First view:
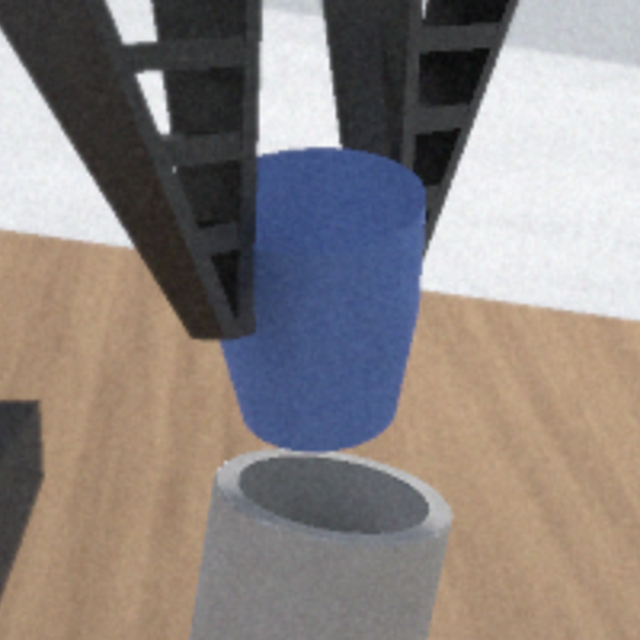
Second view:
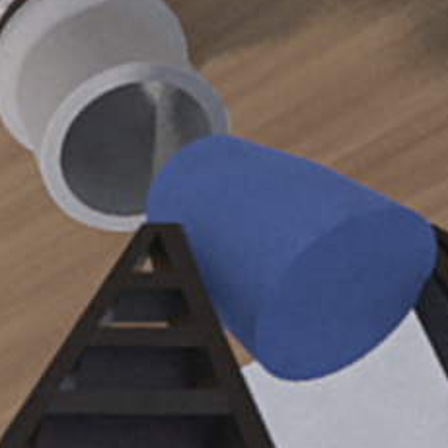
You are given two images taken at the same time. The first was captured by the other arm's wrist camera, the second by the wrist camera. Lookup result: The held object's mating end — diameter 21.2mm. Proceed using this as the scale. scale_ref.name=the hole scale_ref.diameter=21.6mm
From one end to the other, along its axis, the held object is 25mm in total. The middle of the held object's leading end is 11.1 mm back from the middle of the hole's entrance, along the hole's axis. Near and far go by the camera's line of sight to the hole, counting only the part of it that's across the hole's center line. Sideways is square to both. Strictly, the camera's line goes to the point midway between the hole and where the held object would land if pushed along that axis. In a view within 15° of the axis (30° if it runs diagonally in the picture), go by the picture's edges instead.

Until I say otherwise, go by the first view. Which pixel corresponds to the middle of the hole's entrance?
(333, 493)
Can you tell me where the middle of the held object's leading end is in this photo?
(319, 407)
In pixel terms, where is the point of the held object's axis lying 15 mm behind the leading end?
(314, 284)
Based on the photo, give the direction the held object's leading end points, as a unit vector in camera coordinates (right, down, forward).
[0.05, 0.79, 0.61]
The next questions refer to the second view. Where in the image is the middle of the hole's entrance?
(135, 152)
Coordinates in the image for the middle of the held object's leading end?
(200, 191)
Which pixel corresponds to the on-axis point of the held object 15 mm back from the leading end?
(281, 251)
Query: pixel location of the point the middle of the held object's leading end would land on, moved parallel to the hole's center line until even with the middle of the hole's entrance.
(174, 154)
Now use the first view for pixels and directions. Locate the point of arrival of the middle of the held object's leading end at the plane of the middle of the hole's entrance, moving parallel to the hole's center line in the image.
(302, 503)
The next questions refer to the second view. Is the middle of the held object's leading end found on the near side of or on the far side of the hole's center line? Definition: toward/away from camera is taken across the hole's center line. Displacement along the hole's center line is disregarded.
Far side
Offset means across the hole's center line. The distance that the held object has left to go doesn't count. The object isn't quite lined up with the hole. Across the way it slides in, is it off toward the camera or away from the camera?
away
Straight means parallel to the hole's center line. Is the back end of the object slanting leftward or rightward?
It slants rightward.
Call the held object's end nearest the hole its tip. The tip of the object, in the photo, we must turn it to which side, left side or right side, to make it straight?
right
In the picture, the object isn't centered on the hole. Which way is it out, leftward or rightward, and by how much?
Rightward, 4 mm
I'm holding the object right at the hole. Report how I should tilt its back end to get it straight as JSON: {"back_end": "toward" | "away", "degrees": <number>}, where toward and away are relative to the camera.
{"back_end": "toward", "degrees": 12}
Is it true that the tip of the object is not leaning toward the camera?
No
